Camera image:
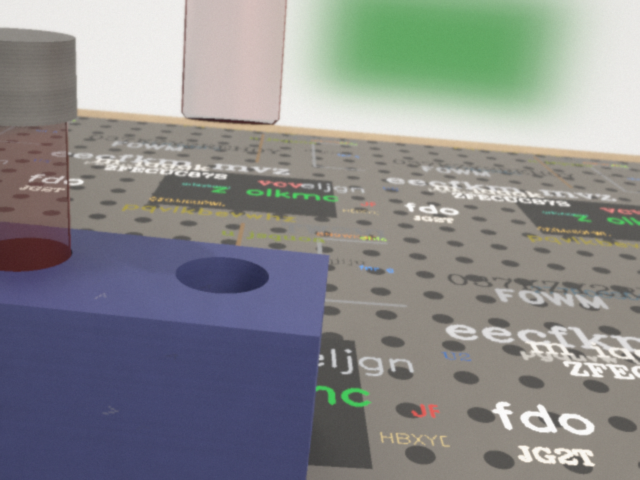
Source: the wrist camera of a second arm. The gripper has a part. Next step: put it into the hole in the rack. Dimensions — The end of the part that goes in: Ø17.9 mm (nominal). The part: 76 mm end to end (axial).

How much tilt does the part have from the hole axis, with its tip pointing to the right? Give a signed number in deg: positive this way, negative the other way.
0

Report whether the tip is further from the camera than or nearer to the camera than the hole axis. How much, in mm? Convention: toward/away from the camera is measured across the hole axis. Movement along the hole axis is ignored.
1.2 mm nearer

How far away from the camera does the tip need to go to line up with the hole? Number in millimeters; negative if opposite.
1.2

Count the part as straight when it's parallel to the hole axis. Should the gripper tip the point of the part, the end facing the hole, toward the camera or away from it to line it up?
Away from it

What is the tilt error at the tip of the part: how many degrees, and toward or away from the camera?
9° toward the camera

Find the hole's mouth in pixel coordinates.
(222, 274)

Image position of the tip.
(230, 121)

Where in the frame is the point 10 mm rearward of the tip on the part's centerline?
(233, 64)

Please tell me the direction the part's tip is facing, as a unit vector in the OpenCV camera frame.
[-0.07, 0.98, 0.20]

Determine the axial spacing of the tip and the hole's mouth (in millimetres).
30.7

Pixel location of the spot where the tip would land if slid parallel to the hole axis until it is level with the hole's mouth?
(222, 276)

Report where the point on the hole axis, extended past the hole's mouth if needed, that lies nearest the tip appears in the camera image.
(230, 119)
